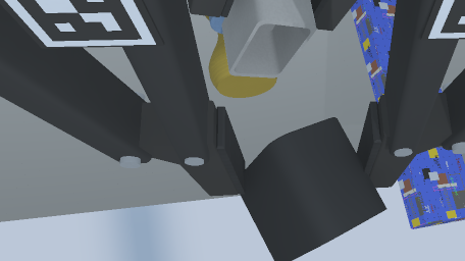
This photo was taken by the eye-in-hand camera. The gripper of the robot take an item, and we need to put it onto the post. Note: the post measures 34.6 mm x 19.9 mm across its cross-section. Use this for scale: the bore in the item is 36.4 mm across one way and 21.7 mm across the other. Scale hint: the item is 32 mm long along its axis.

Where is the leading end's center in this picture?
(283, 151)
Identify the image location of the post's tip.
(270, 51)
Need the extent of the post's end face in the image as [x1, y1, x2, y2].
[227, 18, 319, 78]
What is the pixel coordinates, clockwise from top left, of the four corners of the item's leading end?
(273, 137), (343, 112), (290, 161), (229, 186)
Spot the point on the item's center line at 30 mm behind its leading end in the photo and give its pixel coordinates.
(326, 233)
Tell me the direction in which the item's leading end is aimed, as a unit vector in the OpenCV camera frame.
[-0.48, -0.87, 0.10]
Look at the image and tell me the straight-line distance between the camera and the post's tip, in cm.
16.6 cm
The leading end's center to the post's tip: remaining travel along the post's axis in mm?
33.5 mm
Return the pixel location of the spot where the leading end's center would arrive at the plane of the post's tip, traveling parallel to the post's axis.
(266, 60)
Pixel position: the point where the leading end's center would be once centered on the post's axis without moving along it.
(288, 145)
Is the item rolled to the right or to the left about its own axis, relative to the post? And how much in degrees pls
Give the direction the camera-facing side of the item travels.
right, 1°
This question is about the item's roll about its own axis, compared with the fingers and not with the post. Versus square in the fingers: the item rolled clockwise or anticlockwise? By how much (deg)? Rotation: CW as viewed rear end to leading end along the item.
clockwise, 28°
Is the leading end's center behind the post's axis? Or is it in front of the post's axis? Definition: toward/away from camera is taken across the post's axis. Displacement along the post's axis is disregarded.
behind
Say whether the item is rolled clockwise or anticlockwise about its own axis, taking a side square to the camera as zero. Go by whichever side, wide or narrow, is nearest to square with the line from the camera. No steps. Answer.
clockwise
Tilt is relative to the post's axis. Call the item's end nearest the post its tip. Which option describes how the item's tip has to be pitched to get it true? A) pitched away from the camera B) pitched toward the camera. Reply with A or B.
A
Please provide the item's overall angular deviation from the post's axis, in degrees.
18°
